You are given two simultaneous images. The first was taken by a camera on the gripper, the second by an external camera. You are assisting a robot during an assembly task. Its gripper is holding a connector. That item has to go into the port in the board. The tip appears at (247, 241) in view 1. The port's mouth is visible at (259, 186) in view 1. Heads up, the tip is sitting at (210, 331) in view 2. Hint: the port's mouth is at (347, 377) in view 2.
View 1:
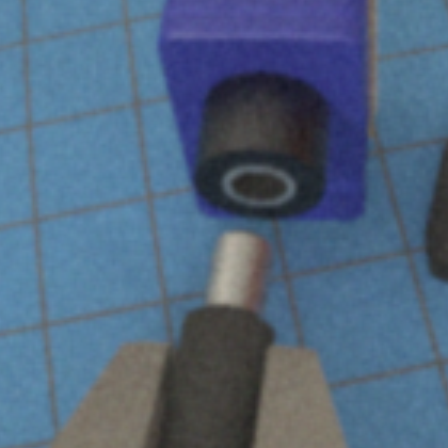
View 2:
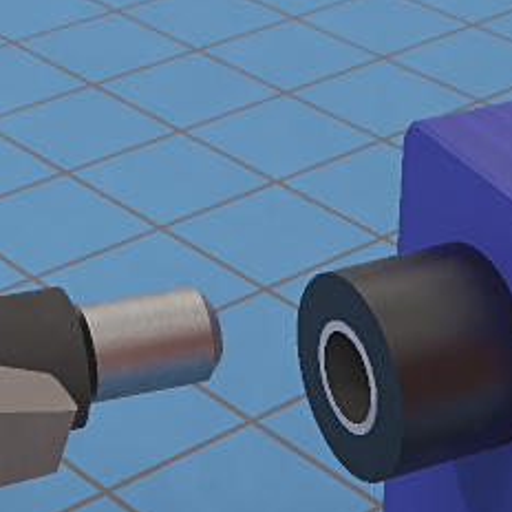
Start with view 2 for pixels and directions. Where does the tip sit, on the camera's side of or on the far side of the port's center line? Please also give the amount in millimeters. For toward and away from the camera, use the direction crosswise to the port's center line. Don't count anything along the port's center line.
6 mm to the camera's side

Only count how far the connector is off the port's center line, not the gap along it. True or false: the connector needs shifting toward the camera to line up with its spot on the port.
False
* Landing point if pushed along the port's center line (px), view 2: (353, 295)
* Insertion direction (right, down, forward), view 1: [0.01, -0.86, 0.50]
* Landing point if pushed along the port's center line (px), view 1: (255, 152)
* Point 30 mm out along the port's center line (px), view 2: (68, 452)
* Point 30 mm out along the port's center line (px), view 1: (243, 359)

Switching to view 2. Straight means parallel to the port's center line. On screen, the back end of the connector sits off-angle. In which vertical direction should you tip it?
Down
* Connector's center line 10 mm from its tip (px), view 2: (109, 349)
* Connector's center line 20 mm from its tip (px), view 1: (222, 366)

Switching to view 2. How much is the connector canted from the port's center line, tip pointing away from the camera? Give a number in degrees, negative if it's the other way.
-4
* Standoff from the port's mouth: 15 mm
